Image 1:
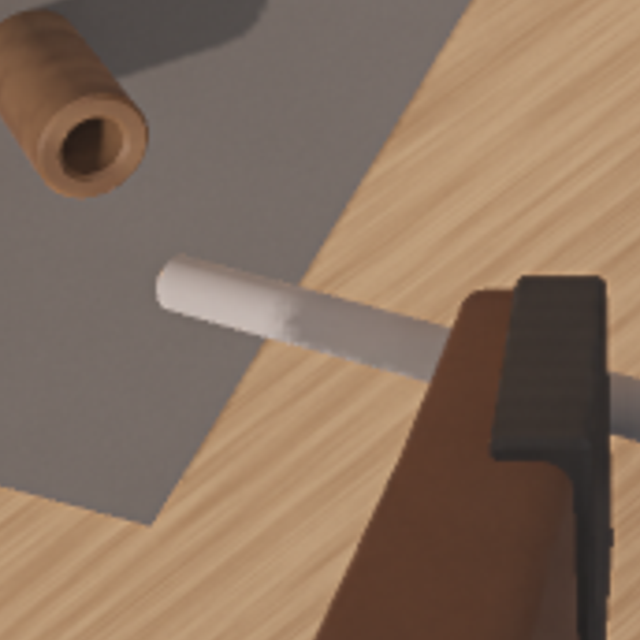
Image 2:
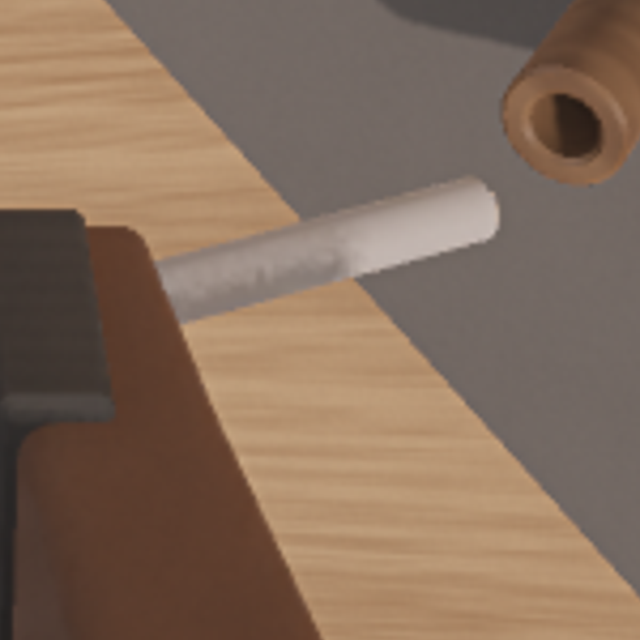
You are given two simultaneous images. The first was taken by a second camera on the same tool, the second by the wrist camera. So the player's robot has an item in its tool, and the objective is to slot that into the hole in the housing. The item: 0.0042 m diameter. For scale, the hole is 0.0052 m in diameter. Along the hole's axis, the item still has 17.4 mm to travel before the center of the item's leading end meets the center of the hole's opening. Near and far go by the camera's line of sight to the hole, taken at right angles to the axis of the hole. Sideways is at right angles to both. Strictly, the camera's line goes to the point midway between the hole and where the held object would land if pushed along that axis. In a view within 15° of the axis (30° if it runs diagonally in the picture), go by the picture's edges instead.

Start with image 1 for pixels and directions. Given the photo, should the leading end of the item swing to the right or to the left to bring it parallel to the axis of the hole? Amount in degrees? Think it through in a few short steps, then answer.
Leading end at [168, 279]
30 mm back along its center line: [503, 372]
If it were straight, that would be at [320, 492]
The difference has a component of 223.6 px to the right
At about 14.75 px/mm, that's 223.6 / 14.75 = 15.2 mm
Its tail end leans asin(15.2 / 30) = 30° that way, so its leading end points to the left
Answer: Right, 30 deg
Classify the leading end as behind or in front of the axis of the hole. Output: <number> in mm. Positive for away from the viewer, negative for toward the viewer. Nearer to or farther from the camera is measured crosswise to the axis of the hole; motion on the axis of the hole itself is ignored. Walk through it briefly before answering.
Image 1: leading end at [168, 279], hole at [94, 148]
Image 2: leading end at [486, 205], hole at [562, 128]
Let g be the gap along the axis, d the offset away from image 1's camera, and s the offset to the right in image 1
s ≈ -1.4 mm
In image 1 it looks 11.7 mm out along the axis: 0.54 g + 0.84 d + 0.01 s = 11.7
In image 2 it looks 7.3 mm out along the axis: 0.56 g - 0.56 d + 0.62 s = 7.3
Solving: g = 17.4 mm, d = 2.8 mm
Answer: 2.8
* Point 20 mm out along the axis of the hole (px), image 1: [177, 261]
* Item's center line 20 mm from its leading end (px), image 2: [232, 275]
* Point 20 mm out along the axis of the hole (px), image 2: [467, 263]
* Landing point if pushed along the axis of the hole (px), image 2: [568, 91]
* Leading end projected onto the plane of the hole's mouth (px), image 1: [96, 180]
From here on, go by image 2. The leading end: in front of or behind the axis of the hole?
In front
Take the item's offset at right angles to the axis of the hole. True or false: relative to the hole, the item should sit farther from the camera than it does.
True
